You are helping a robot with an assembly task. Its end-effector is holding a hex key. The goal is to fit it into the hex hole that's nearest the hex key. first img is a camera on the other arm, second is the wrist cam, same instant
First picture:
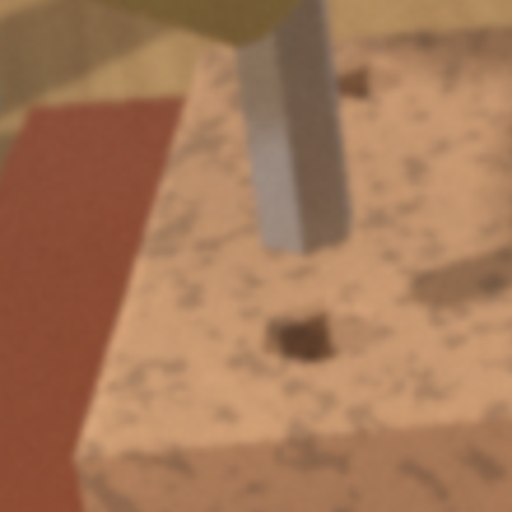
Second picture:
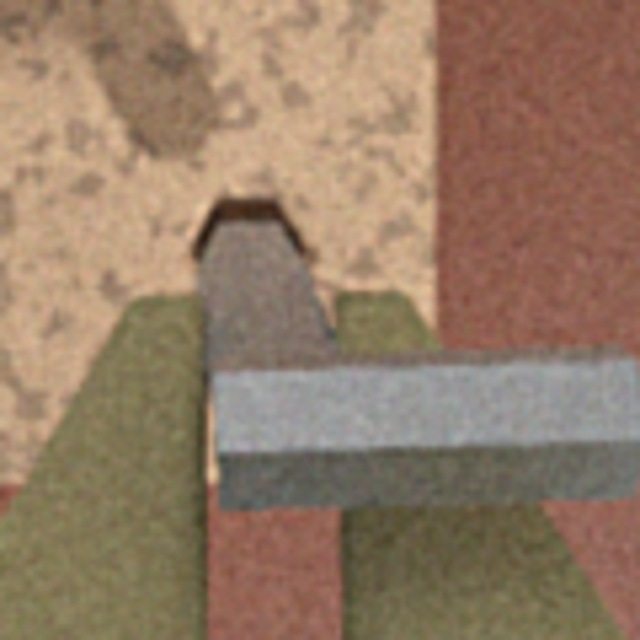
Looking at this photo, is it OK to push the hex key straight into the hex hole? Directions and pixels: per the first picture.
No. Tilt the hex key's tail end 2° to the far side, pivoting on its tip. Then push it straight in.
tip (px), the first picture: [308, 234]
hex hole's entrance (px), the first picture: [321, 330]
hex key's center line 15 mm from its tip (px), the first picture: [284, 50]
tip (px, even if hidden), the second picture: [250, 271]
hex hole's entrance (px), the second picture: [247, 250]
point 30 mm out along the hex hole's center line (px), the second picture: [251, 345]
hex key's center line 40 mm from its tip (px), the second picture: [291, 418]
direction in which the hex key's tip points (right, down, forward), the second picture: [-0.03, -0.20, 0.98]
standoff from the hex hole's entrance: 8.2 mm
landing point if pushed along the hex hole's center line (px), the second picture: [249, 249]
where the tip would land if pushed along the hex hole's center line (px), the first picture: [321, 330]
